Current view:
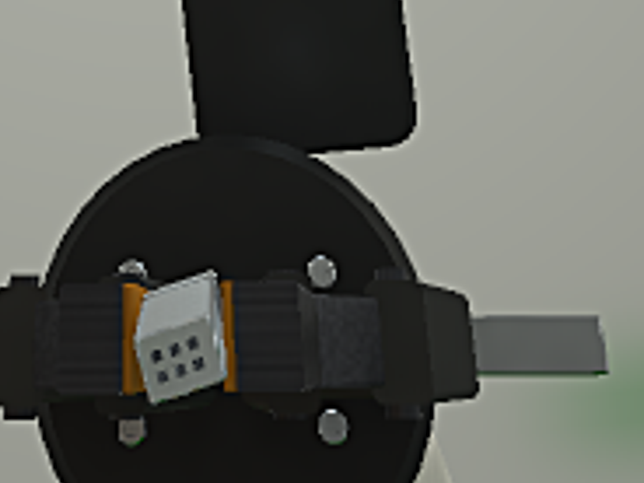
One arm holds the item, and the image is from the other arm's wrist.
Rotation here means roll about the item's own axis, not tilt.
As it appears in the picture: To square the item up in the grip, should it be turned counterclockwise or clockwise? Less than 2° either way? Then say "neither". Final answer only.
Clockwise
